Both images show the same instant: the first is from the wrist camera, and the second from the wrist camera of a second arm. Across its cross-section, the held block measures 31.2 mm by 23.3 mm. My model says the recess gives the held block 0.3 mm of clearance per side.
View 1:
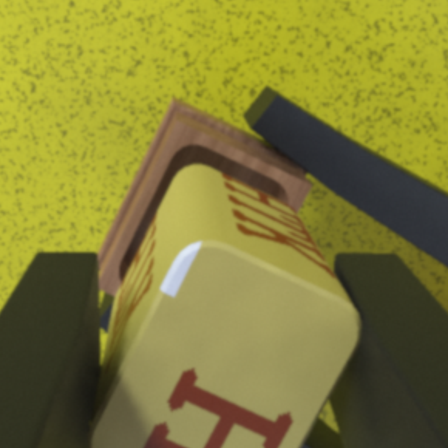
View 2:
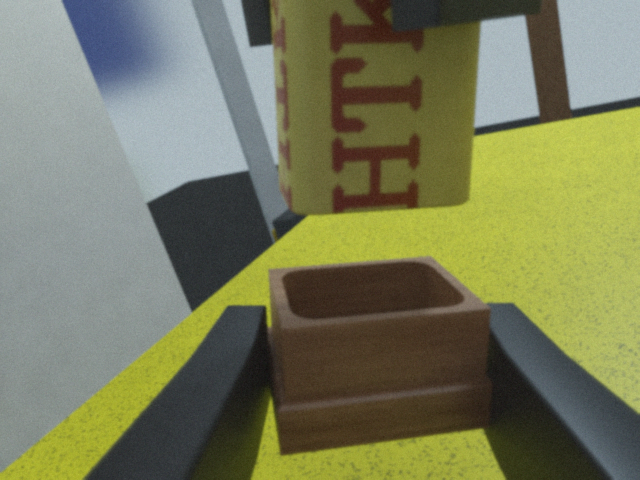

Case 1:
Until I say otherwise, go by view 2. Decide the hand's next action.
It's lined up and straight, so slide it straight in.

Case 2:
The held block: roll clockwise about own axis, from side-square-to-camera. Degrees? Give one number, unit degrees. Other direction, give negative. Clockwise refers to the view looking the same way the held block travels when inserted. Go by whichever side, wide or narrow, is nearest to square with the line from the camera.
-15

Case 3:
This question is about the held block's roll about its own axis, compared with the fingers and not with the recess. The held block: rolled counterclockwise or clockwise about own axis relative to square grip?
Clockwise
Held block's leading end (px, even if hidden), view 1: (206, 265)
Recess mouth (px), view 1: (202, 237)
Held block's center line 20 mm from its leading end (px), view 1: (212, 308)
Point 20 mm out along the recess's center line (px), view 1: (206, 270)
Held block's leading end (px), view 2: (369, 196)
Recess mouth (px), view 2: (368, 286)
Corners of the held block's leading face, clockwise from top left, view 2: (280, 188), (426, 180), (474, 205), (294, 217)
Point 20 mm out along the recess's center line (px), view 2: (368, 183)
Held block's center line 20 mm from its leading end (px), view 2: (369, 81)
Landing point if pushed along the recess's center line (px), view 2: (368, 286)
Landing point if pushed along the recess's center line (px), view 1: (202, 236)
